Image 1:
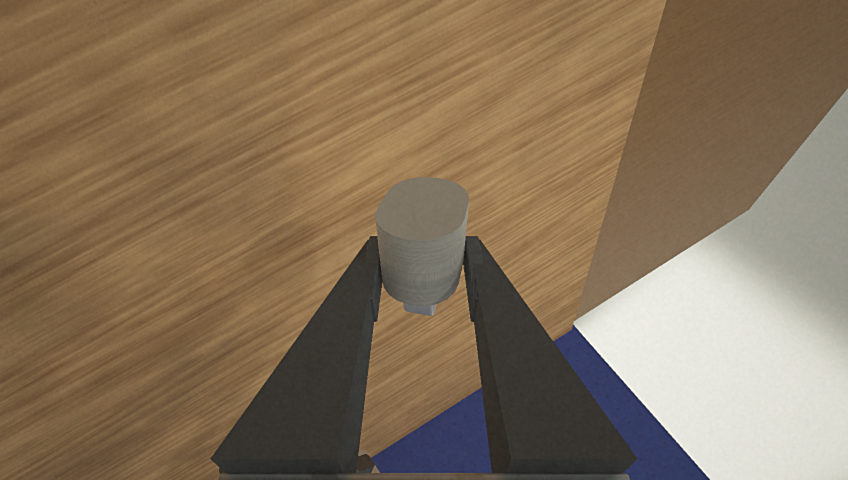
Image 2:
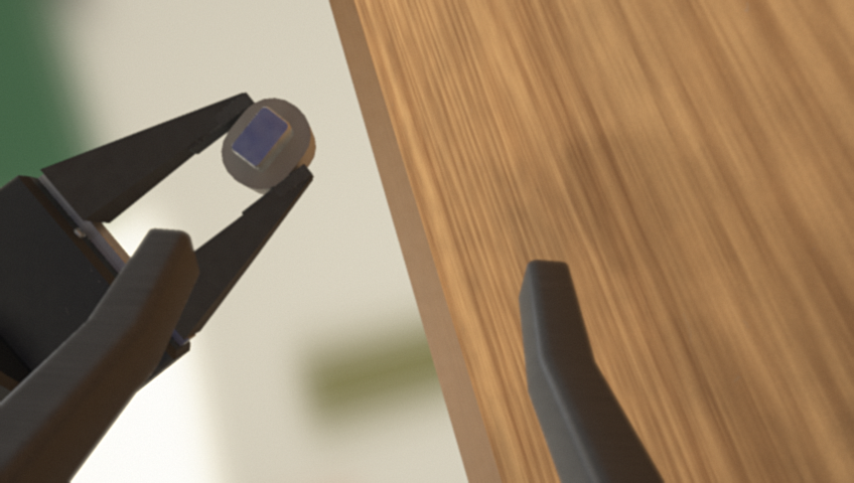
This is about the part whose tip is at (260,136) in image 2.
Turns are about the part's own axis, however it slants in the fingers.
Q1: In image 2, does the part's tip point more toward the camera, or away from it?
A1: Toward
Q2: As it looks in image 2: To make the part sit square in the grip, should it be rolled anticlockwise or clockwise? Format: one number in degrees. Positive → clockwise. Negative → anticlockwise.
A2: +13
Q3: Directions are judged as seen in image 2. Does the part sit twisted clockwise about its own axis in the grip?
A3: No
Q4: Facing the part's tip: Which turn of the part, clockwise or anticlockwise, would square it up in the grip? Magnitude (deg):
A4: Clockwise, 13 degrees
